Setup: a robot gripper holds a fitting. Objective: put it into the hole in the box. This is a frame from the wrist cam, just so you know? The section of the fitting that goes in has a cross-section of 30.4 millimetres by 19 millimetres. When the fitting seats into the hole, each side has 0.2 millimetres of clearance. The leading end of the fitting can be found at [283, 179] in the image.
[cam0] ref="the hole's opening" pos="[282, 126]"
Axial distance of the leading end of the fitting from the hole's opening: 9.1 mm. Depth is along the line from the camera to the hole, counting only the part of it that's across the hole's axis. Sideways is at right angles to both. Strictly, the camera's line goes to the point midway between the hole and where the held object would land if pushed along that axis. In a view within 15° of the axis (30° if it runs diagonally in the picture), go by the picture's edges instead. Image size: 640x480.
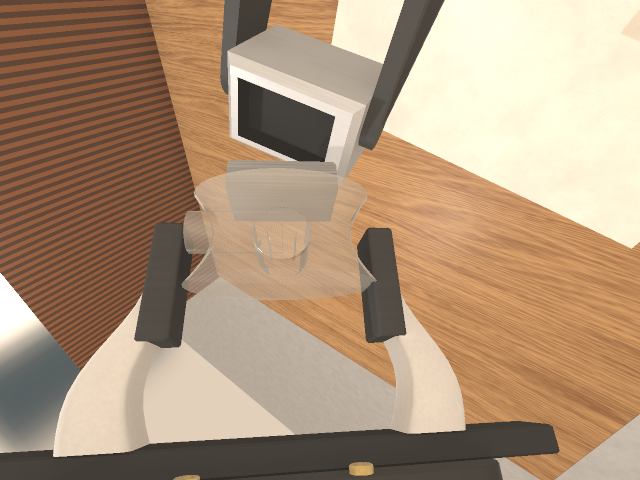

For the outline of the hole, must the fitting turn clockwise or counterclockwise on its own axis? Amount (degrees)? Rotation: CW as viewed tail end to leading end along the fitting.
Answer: Clockwise, 3°
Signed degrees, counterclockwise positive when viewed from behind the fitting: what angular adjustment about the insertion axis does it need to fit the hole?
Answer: -3
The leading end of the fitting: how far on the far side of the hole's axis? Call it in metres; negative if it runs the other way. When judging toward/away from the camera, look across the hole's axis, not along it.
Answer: 0.0069
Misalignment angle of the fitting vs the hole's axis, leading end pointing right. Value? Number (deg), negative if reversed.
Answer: -32
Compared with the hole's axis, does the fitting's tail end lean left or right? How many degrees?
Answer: Right, 32°
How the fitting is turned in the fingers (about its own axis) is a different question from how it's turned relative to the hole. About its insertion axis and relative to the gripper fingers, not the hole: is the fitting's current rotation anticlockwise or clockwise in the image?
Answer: anticlockwise
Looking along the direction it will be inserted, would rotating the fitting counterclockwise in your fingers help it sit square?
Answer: No
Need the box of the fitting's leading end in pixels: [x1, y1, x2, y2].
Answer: [230, 159, 333, 195]
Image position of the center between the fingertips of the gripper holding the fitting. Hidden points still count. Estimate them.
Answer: [278, 235]
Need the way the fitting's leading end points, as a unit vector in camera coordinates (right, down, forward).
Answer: [-0.04, -0.91, 0.42]
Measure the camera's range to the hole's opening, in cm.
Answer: 10.7 cm
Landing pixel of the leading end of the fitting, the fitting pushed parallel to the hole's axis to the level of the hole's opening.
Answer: [295, 164]
